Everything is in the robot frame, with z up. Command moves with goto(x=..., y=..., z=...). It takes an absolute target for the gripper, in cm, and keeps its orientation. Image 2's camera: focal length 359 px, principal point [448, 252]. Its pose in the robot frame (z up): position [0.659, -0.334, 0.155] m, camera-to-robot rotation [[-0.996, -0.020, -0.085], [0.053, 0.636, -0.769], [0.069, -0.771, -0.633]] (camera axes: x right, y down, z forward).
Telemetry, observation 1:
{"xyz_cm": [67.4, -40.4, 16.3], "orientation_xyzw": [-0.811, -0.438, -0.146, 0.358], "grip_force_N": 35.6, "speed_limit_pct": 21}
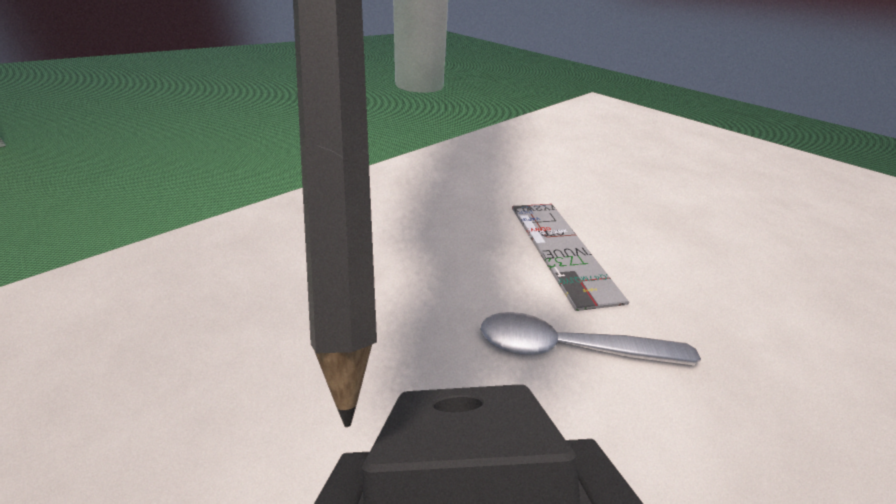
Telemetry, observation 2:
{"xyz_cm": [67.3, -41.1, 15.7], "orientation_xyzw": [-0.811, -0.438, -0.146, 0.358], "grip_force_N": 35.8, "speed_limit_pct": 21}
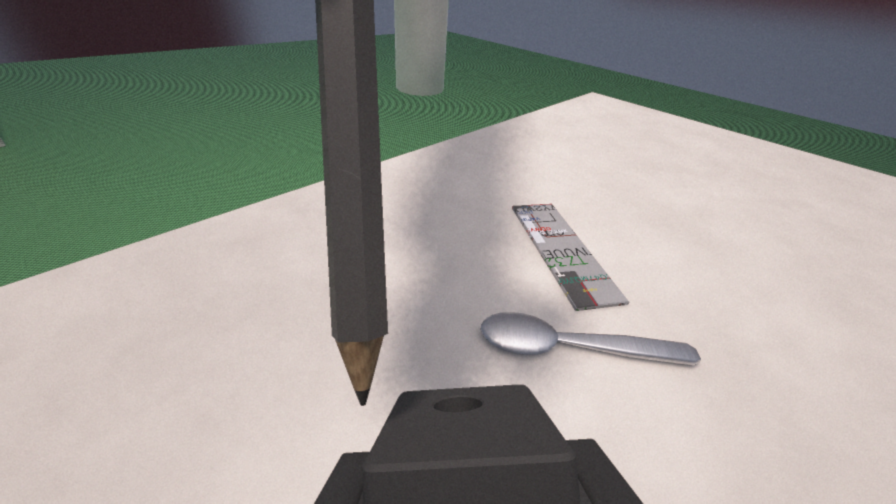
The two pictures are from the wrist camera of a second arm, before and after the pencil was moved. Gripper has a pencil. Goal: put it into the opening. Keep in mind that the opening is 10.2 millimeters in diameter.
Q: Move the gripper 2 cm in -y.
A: goto(x=67.3, y=-43.1, z=15.7)
